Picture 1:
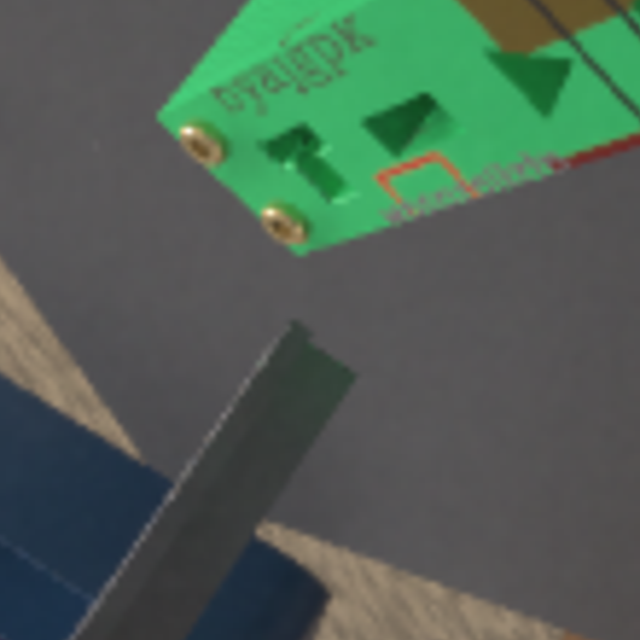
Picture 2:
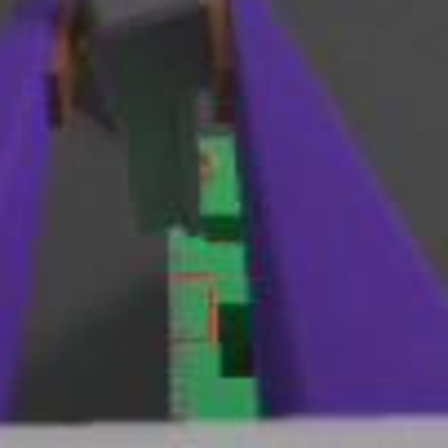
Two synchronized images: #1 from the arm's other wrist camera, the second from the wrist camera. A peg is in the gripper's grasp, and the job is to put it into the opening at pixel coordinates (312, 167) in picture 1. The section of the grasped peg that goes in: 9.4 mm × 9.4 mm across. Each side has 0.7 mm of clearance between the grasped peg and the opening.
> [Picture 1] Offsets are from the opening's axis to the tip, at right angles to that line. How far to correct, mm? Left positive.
13.1 mm

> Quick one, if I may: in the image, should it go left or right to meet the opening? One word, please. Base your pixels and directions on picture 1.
left

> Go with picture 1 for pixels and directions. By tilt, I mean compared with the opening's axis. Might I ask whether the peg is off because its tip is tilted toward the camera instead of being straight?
Yes

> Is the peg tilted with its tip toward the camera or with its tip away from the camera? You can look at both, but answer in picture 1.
It's tilted 2° with its tip toward the camera.

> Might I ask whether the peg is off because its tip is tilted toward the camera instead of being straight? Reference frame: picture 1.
Yes

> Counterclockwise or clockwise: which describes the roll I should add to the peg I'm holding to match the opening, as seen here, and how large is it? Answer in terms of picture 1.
Clockwise, 19°.

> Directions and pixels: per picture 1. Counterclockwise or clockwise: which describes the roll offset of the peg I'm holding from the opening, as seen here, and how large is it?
Counterclockwise, 19°.

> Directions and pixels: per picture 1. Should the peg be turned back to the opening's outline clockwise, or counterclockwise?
clockwise

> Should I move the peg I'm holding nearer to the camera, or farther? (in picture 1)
I should move it farther.

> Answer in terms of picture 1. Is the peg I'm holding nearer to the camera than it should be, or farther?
It's nearer than it should be.

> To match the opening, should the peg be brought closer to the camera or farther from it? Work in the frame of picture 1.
Farther
